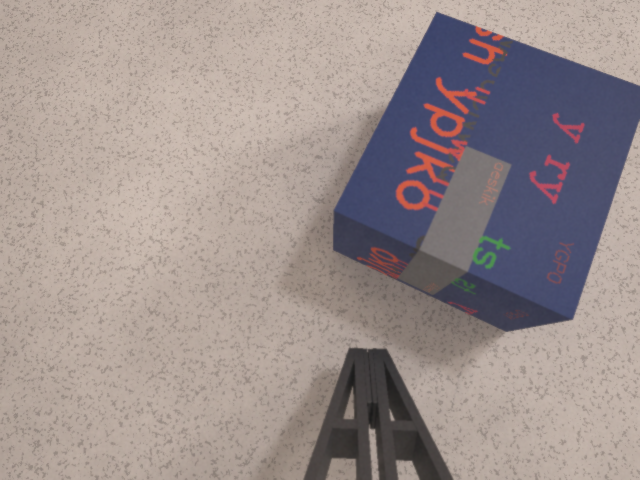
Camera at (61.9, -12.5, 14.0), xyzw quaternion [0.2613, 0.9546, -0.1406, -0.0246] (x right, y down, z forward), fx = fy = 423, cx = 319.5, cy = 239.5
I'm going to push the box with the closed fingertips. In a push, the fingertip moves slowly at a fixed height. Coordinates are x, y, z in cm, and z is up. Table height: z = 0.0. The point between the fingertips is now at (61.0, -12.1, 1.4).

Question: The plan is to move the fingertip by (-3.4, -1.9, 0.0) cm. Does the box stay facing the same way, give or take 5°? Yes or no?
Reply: Yes

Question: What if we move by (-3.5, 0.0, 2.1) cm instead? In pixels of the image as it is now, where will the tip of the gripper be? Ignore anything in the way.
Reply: (492, 287)

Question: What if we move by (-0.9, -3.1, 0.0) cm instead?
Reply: (336, 256)
